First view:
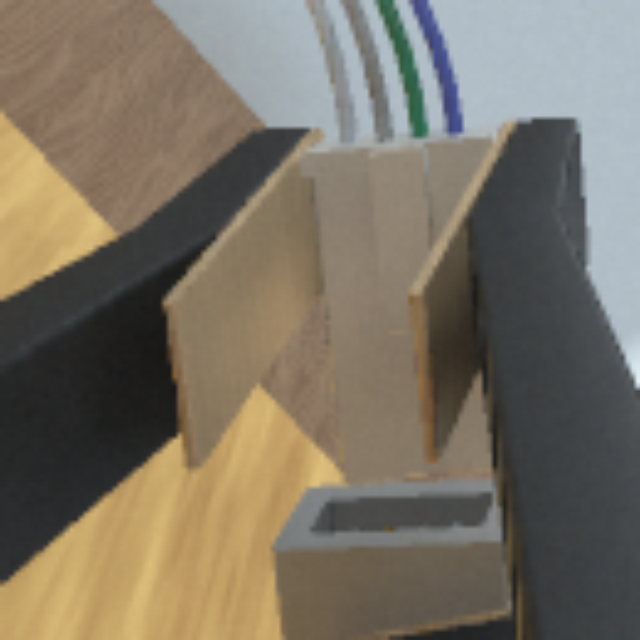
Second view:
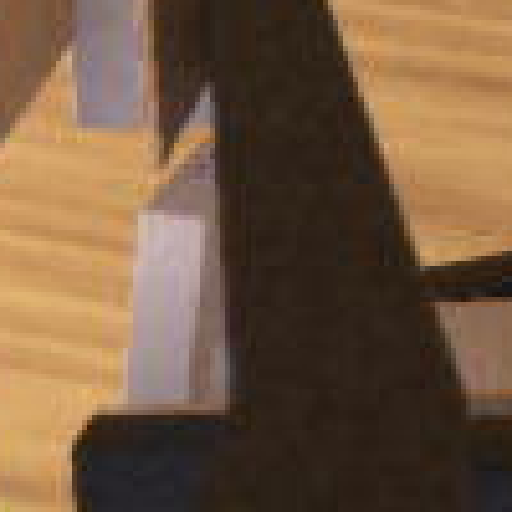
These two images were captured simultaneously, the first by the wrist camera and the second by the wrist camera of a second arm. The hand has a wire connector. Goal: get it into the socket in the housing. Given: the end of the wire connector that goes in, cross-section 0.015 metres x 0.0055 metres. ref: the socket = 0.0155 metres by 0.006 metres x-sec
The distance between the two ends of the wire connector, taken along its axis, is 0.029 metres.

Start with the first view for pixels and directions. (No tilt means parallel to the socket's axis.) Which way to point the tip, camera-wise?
Away from the camera.
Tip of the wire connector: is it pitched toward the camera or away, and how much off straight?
Toward, 7°
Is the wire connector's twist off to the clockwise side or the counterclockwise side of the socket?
counterclockwise
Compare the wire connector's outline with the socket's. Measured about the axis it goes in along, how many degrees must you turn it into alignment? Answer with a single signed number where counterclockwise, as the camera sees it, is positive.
-5 degrees
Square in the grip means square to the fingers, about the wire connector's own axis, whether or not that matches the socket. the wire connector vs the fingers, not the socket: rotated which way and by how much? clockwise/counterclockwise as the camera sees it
counterclockwise, 5°
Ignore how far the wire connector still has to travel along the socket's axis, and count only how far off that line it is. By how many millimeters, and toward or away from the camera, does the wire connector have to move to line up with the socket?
4.2 mm away from the camera.
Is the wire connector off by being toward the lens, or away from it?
Toward the lens, 4.2 mm.
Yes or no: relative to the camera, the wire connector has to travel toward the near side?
No
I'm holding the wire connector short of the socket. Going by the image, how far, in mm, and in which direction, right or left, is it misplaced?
3.1 mm, right
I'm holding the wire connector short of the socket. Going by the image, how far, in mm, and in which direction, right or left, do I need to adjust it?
3.1 mm, left
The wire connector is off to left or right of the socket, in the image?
Right
